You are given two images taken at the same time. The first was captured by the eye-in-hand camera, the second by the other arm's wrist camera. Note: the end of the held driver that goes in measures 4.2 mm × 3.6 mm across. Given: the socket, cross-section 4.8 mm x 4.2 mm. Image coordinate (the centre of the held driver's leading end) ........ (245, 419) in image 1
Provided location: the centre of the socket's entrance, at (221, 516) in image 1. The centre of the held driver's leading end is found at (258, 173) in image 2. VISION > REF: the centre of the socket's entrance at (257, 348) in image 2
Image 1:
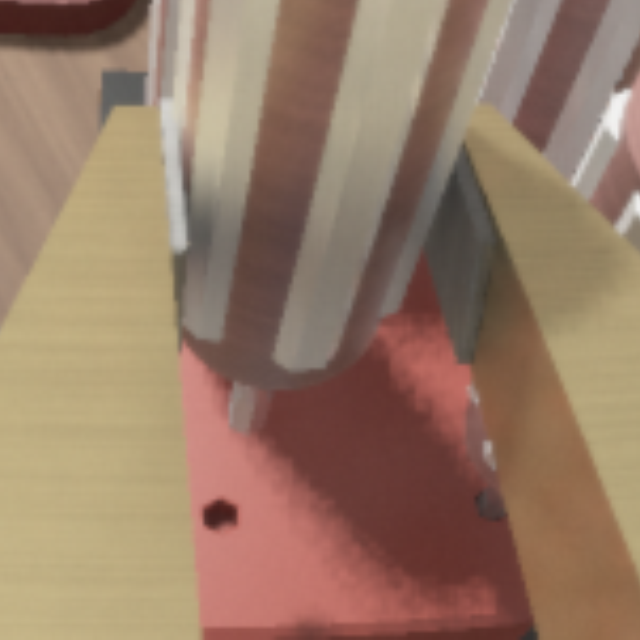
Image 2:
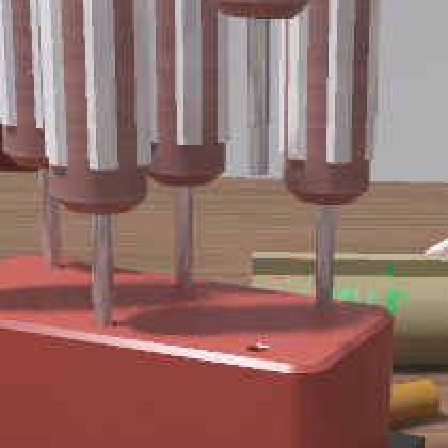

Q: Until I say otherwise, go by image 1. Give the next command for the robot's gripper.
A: It's lined up and straight, so guide it straight in.
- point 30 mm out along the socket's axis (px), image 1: (240, 438)
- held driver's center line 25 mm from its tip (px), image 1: (268, 327)
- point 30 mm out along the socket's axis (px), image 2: (258, 204)
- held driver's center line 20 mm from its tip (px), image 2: (258, 70)
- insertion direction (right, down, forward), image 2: [-0.07, 0.95, 0.32]
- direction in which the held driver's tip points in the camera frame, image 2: [-0.07, 0.95, 0.32]
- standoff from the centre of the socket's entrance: 36.2 mm
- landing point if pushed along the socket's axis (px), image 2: (257, 348)
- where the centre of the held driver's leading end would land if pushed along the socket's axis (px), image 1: (221, 515)
